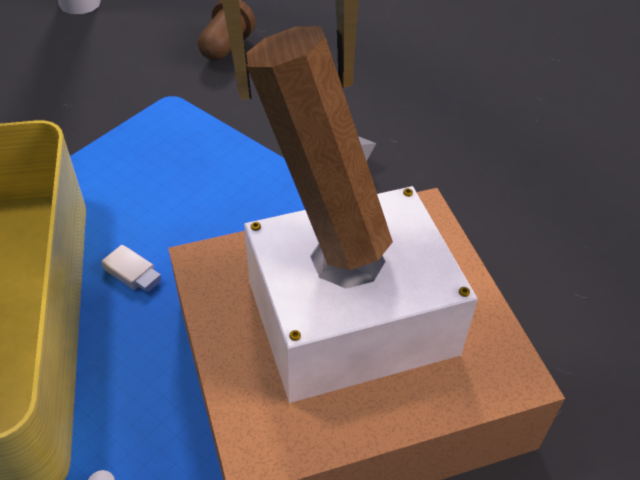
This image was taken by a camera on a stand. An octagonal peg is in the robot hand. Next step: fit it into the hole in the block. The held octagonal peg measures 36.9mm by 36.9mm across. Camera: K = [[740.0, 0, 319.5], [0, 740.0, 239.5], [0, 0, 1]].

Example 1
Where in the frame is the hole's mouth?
(347, 258)
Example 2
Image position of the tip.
(357, 245)
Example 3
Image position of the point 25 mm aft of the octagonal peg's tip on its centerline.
(344, 209)
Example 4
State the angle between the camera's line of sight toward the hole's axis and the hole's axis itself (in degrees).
40 degrees
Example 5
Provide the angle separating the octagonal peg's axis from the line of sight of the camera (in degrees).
53 degrees
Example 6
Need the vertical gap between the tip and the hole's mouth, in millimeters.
9.4 mm
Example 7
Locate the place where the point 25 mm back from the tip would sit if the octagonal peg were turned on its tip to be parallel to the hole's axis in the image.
(360, 213)
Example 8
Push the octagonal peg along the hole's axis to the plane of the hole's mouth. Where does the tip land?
(356, 256)
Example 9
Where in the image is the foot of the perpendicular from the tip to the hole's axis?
(348, 247)
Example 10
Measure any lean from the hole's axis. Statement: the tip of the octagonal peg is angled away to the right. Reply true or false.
true
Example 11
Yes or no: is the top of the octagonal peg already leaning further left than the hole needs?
yes
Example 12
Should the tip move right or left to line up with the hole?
left
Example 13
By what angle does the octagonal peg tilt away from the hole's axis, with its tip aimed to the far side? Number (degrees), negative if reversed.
-10
